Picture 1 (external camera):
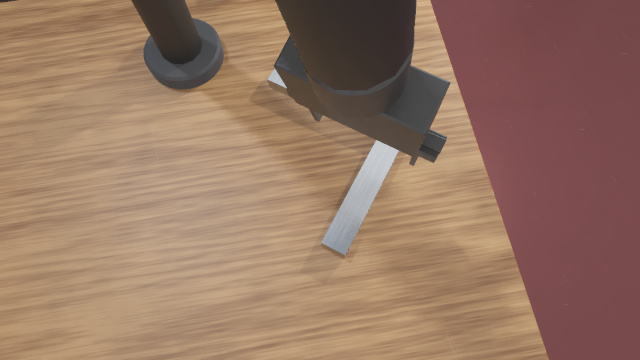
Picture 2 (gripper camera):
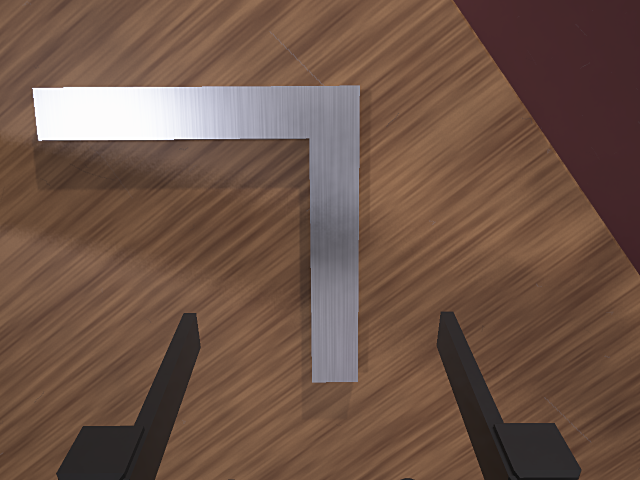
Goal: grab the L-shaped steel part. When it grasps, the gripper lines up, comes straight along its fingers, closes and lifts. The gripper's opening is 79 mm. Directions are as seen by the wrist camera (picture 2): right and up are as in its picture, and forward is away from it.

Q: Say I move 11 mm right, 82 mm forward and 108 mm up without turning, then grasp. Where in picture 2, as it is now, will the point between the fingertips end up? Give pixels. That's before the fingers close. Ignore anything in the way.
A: [341, 83]

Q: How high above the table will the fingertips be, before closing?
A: 21 mm

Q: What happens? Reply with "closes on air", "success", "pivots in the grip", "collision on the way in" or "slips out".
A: closes on air

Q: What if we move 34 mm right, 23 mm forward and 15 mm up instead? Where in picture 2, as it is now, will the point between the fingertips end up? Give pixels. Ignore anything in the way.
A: [408, 278]

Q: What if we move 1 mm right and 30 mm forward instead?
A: [322, 314]
